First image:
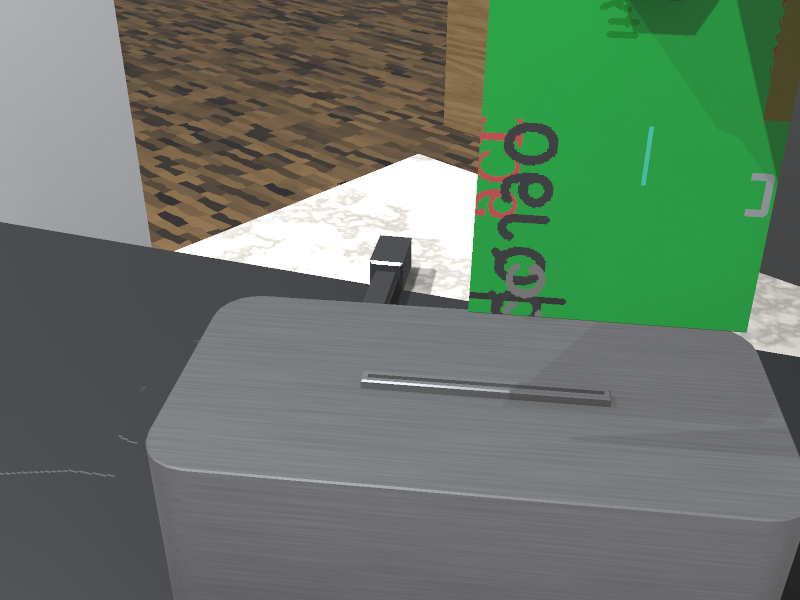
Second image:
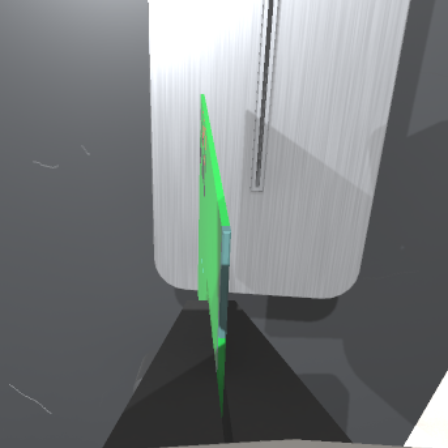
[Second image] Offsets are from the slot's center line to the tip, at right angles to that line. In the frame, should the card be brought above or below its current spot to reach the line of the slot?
Above

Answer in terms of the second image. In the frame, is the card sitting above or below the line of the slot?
Below

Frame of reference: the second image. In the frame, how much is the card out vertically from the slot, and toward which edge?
22.6 mm, toward the bottom edge

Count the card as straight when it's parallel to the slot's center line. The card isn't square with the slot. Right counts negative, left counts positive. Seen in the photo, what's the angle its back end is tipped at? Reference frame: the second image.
-8°

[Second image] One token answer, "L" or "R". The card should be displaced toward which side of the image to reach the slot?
R

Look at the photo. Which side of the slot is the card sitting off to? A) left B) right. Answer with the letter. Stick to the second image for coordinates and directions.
A
